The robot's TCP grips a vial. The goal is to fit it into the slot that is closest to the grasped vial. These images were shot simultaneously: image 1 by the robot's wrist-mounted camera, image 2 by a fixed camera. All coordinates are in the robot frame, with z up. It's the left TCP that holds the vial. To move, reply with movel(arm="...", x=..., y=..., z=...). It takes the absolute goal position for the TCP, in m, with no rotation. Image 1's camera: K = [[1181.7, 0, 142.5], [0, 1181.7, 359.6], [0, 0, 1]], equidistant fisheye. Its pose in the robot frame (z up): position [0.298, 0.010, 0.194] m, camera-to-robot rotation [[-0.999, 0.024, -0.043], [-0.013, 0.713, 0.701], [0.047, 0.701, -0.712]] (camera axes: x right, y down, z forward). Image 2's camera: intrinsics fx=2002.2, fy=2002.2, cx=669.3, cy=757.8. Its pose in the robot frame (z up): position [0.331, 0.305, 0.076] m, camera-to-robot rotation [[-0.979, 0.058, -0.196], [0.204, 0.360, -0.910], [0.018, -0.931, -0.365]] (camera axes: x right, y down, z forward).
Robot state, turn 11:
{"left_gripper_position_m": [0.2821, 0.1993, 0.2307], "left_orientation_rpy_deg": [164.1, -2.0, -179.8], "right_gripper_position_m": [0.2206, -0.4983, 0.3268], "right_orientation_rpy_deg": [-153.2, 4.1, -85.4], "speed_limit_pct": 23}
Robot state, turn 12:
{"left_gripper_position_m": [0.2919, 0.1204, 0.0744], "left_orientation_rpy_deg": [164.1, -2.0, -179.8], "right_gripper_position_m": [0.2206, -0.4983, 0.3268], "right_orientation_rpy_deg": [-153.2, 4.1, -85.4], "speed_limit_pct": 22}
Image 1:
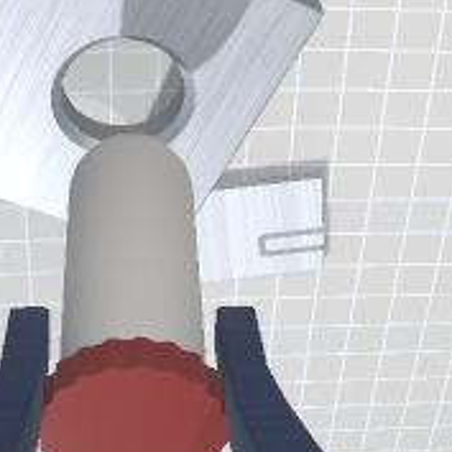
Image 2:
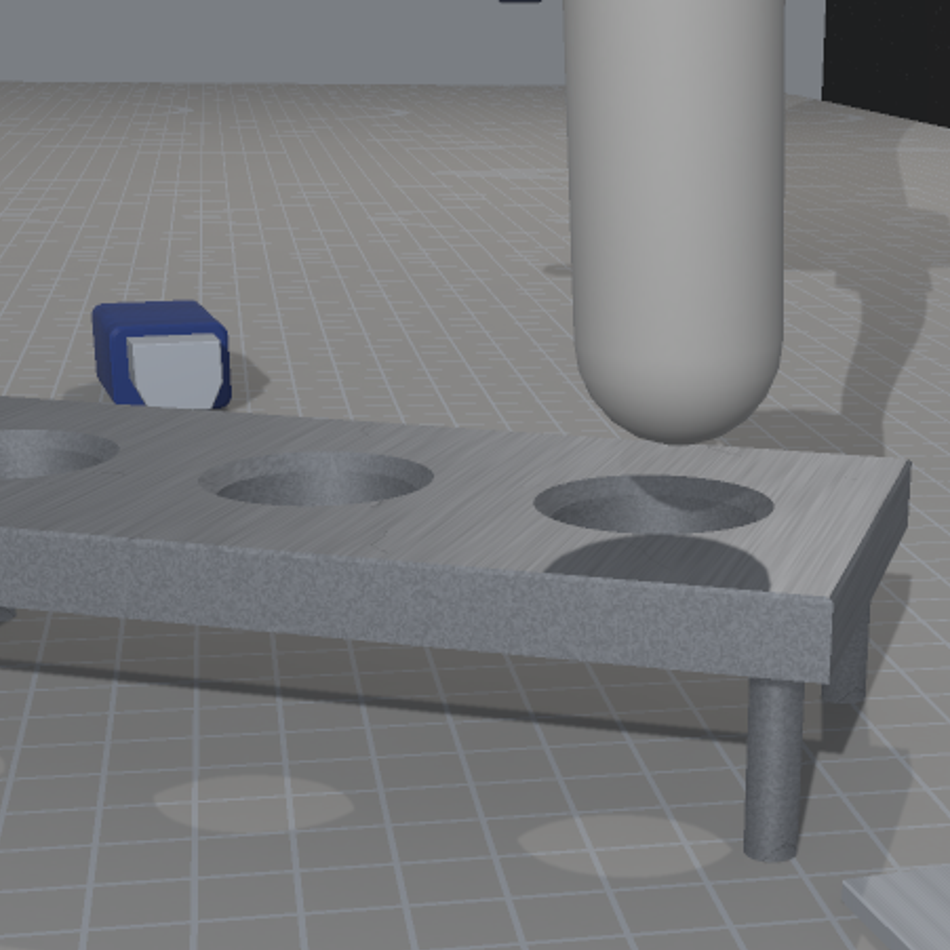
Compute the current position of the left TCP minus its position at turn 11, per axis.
[0.0098, -0.0789, -0.1563]
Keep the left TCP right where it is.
movel(arm="left", x=0.2919, y=0.1204, z=0.0744)
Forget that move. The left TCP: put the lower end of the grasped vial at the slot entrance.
movel(arm="left", x=0.2929, y=0.1132, z=0.0666)
